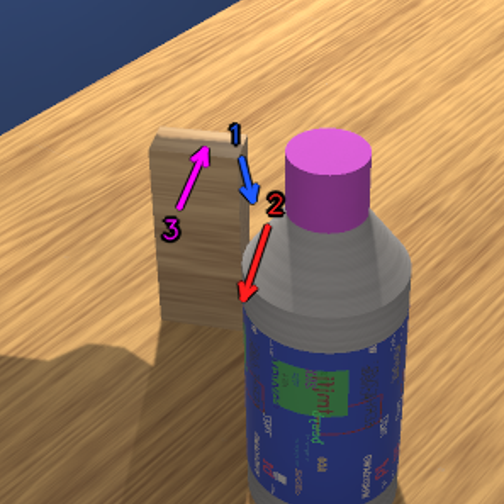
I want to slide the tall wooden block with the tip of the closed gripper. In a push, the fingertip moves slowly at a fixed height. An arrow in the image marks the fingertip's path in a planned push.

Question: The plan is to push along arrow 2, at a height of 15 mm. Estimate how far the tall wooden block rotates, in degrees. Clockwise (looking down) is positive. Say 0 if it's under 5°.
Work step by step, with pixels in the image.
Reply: The push goes from [267, 226] to [243, 298].
In the image, it goes mostly down.
The center of mass is at [202, 231]. Projected to the push's height, it's at [205, 287].
The push's line passes right of the center of mass.
Pushing down, right of the center of mass, turns it clockwise.
Answer: 47
